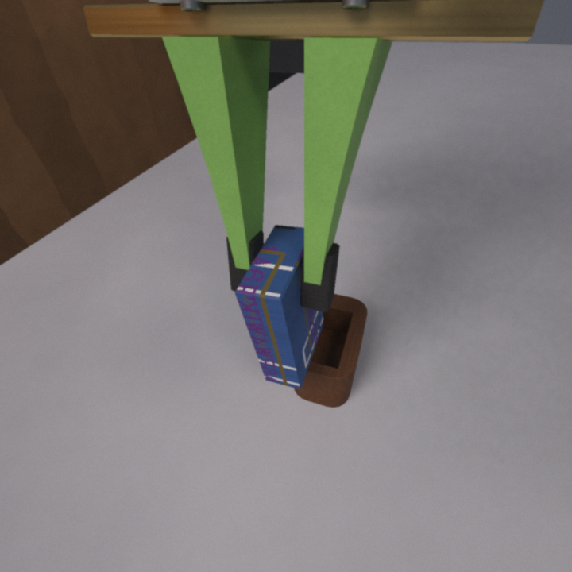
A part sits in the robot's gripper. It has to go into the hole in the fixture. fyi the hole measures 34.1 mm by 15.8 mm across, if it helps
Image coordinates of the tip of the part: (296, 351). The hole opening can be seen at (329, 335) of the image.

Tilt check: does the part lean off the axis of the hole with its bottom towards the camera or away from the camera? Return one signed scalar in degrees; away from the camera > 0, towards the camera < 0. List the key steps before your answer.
Bottom at (296, 351)
50 mm back along its center line: (278, 262)
If it were straight, that would be at (293, 259)
The difference has a component of 2.4 px towards the camera
At about 2.09 px/mm, that's 2.4 / 2.09 = 1.1 mm
Its tail end leans asin(1.1 / 50) = 1° that way, so its bottom points away from the camera
=> 1

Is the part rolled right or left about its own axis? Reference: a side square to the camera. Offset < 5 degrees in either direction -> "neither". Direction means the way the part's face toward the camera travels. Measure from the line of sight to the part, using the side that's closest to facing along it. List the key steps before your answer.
Across its bottom, its midline runs from (282, 347) to (311, 354)
Square to the camera, that would run from (281, 354) to (311, 347)
So it's rolled about 28° left
=> left

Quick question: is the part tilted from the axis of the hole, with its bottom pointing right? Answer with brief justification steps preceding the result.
Bottom at (296, 351)
50 mm back along its center line: (278, 262)
If it were straight, that would be at (293, 259)
The difference has a component of 14.6 px left
At about 3.16 px/mm, that's 14.6 / 3.16 = 4.6 mm
Its tail end leans asin(4.6 / 50) = 5° that way, so its bottom points right
=> yes

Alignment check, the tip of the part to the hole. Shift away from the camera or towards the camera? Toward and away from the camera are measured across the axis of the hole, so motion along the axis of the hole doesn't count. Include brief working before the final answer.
Bottom at (296, 351), hole at (329, 335)
Gap along the axis ≈ 13.5 mm
Pushed straight in, it lands at (297, 368)
Its miss has a component of 34.8 px towards the camera
Scale that way ≈ 1.81 px/mm
Offset = 34.8 / 1.81 = 19.2 mm
=> away

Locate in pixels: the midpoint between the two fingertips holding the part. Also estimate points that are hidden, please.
(281, 294)

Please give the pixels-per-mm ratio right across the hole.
2.1

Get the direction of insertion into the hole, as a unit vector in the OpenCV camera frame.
[0.04, 0.71, 0.70]
